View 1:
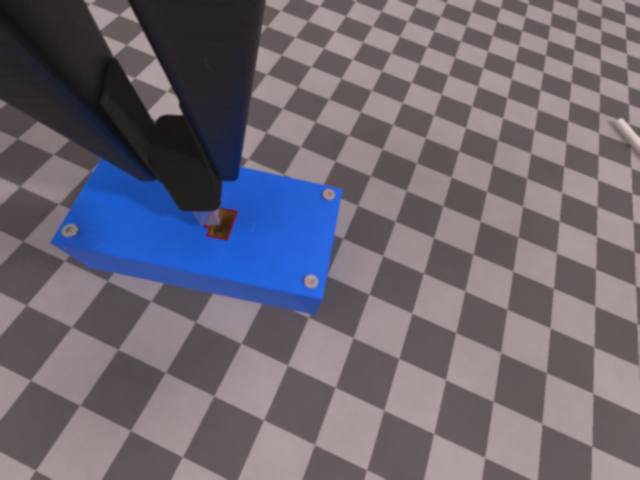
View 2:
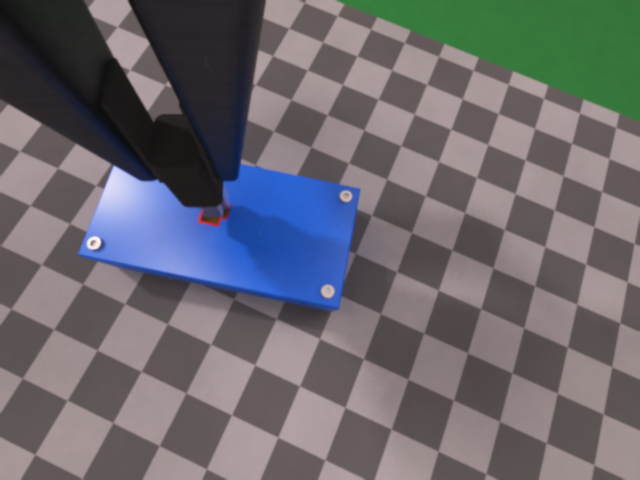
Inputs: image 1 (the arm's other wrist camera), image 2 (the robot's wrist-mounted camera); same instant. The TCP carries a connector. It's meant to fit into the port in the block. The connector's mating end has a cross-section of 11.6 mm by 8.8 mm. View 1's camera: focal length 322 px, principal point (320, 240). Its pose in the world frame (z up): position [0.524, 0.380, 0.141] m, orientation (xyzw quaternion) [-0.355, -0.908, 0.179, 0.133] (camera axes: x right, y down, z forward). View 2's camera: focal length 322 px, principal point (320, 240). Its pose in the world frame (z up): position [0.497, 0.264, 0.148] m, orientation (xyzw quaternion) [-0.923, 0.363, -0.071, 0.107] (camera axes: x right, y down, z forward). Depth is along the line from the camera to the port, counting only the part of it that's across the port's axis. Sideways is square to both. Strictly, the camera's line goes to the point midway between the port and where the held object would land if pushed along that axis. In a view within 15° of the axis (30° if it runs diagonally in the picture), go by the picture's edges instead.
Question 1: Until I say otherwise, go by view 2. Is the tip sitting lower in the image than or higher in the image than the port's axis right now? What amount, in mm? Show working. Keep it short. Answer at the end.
Tip at (214, 202), port at (213, 208)
Gap along the axis ≈ 8.4 mm
Pushed straight in, it lands at (220, 210)
Its miss has a component of 1.6 px down in the image
Scale that way ≈ 2.41 px/mm
Offset = 1.6 / 2.41 = 0.7 mm
Final answer: lower, 0.7 mm

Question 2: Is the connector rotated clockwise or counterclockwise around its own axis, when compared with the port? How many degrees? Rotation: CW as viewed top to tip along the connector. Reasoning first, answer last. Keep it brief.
Across its tip, its midline runs from (202, 202) to (226, 202)
Matched to the port, that would run from (202, 200) to (226, 205)
So it's rolled about 14° counterclockwise
Final answer: counterclockwise, 14°

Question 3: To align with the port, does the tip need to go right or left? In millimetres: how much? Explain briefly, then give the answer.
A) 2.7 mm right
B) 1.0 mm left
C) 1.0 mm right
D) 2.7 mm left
Tip at (214, 202), port at (213, 208)
Gap along the axis ≈ 8.4 mm
Pushed straight in, it lands at (220, 210)
Its miss has a component of 7.0 px right
Scale that way ≈ 2.58 px/mm
Offset = 7.0 / 2.58 = 2.7 mm
Final answer: D

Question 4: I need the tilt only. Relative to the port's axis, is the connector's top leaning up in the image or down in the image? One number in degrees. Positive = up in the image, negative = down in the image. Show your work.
Tip at (214, 202)
30 mm back along its center line: (188, 159)
If it were straight, that would be at (186, 163)
The difference has a component of 4.5 px up in the image
At about 3.27 px/mm, that's 4.5 / 3.27 = 1.4 mm
Its top leans asin(1.4 / 30) = 3° that way, so its tip points down in the image
Final answer: +3
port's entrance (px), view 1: (222, 223)
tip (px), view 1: (211, 210)
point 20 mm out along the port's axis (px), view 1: (212, 195)
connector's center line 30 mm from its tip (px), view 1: (188, 161)
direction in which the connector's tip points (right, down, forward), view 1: [-0.10, 0.38, 0.92]
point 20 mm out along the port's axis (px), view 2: (197, 188)
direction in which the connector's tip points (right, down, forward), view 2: [-0.07, 0.29, 0.95]
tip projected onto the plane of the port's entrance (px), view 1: (215, 221)

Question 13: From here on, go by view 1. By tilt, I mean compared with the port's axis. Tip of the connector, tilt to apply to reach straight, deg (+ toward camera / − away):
2°

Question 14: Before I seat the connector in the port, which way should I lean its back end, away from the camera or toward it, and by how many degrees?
Away from the camera, by 2 degrees.
